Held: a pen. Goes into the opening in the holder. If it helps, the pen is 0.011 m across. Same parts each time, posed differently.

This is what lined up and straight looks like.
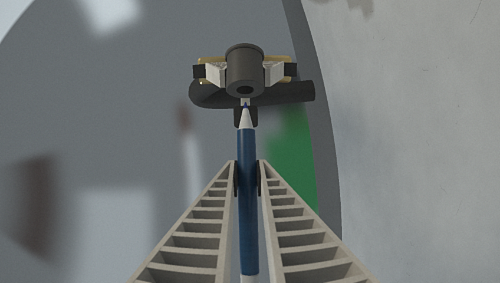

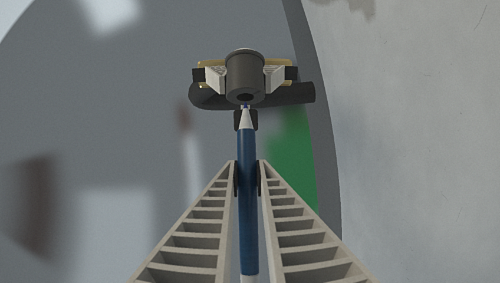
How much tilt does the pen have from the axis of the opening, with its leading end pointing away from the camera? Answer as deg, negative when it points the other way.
0

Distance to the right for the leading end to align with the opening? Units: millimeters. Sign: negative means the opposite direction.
0

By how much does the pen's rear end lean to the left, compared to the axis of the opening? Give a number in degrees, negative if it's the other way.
0

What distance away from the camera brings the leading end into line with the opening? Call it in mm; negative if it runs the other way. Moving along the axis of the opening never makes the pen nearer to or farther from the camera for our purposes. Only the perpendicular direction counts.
0
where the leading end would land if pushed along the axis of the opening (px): (245, 97)
